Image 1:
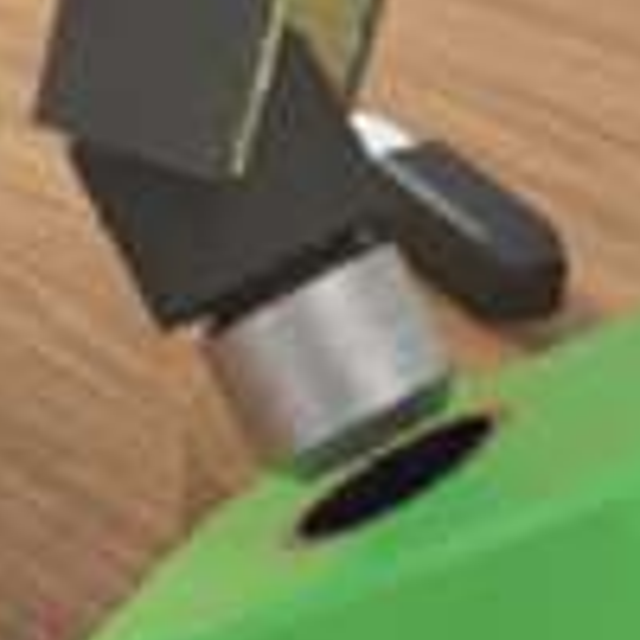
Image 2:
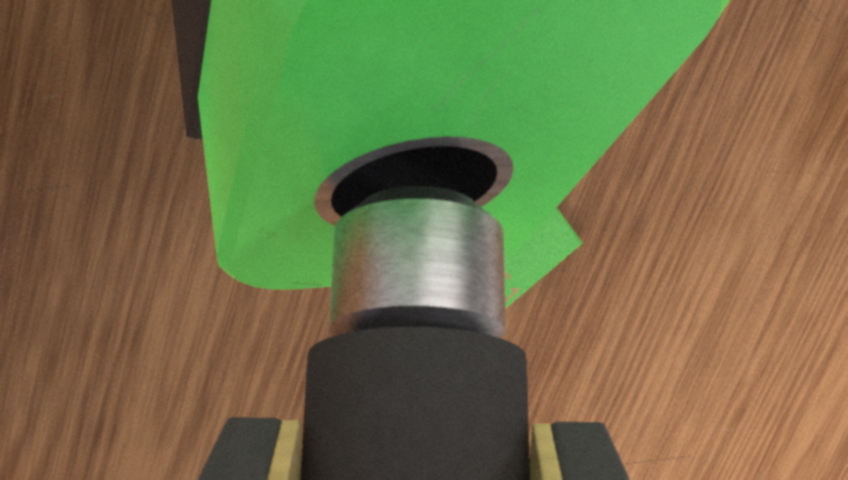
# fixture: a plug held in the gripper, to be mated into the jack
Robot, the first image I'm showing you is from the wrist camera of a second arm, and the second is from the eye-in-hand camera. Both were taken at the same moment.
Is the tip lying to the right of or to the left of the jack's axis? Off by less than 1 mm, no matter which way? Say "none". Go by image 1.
none

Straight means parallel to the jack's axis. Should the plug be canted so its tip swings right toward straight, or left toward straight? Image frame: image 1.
Right

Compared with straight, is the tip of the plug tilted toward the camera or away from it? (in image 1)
The tip is tilted 11.5° toward the camera.

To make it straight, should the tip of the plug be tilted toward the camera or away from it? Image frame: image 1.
The tip should be tilted 11.5° away from the camera.
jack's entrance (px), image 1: (394, 477)
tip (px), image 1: (377, 448)
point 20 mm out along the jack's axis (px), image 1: (245, 229)
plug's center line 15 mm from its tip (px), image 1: (273, 257)
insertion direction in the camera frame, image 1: [0.51, 0.85, 0.09]
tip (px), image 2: (419, 211)
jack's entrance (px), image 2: (414, 188)
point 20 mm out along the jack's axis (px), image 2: (458, 396)
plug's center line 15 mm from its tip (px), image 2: (416, 370)
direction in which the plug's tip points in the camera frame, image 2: [0.01, -0.93, 0.38]
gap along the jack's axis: 2.3 mm
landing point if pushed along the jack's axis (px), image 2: (414, 188)
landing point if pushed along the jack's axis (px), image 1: (394, 476)

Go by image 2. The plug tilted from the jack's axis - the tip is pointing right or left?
right

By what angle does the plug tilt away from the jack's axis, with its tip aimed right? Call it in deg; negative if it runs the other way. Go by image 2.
+11.7
